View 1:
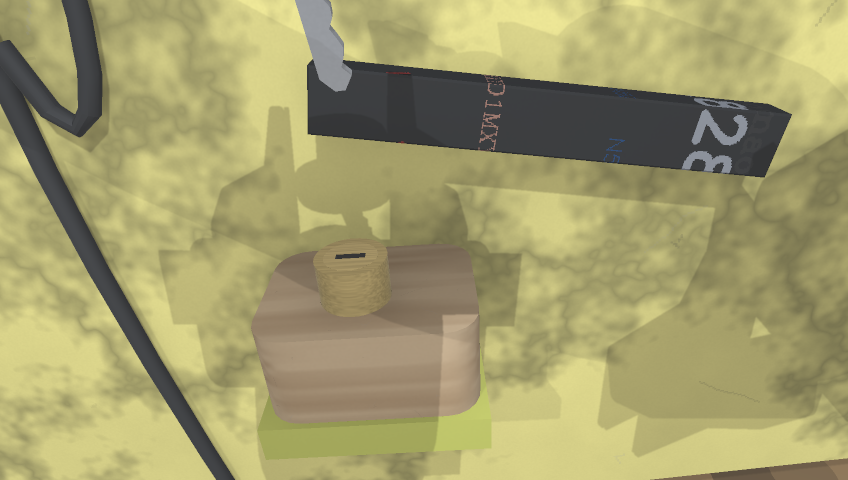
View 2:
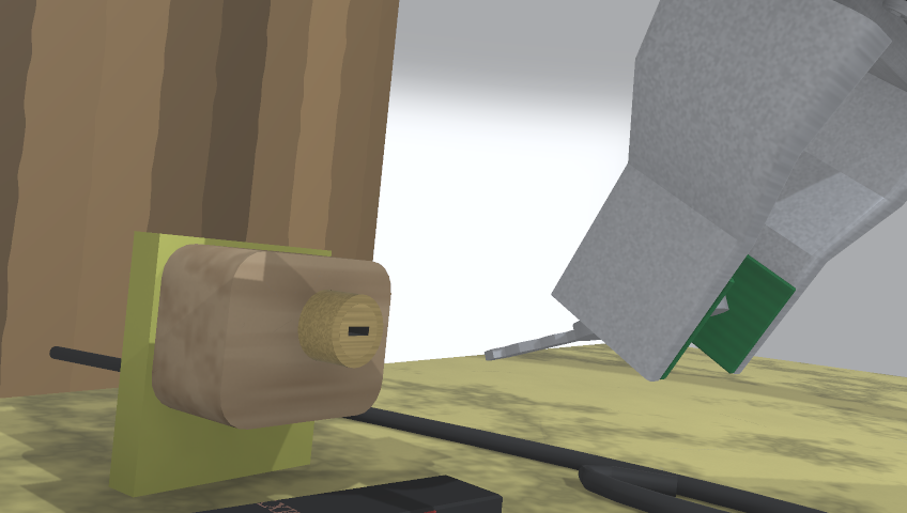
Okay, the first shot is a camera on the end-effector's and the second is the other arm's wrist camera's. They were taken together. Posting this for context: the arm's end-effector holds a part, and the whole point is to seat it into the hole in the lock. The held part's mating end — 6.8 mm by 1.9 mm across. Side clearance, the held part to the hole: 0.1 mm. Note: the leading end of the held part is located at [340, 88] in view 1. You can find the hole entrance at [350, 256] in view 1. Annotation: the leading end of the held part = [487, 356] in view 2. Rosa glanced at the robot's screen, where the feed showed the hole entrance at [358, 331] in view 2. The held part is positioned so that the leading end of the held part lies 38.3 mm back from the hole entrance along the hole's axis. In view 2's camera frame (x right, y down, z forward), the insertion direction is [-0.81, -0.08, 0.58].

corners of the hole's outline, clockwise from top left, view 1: [336, 254], [365, 252], [365, 257], [334, 259]
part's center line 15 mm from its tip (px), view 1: [320, 14]
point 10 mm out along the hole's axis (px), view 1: [344, 217]
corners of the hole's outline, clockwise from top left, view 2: [348, 326], [369, 326], [368, 335], [347, 335]
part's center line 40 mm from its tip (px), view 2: [677, 311]
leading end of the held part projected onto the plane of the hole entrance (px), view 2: [349, 331]
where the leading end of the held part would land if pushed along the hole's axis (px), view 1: [363, 255]
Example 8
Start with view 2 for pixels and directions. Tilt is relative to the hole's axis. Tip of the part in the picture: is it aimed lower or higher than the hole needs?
lower
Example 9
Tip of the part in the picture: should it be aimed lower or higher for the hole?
higher
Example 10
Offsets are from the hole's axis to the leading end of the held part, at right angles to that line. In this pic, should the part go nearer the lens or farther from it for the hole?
Farther
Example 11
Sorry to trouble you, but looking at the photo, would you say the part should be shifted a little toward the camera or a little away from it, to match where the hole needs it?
away
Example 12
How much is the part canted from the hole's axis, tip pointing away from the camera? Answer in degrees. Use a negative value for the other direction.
-2
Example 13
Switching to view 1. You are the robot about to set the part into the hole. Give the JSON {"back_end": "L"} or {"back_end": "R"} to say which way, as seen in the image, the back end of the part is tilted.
{"back_end": "L"}
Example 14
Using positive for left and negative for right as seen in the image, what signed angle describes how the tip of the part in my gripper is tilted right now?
-7°
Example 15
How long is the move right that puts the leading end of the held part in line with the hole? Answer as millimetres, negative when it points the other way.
-3.0
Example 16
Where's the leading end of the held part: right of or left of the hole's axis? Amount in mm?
right, 3.0 mm
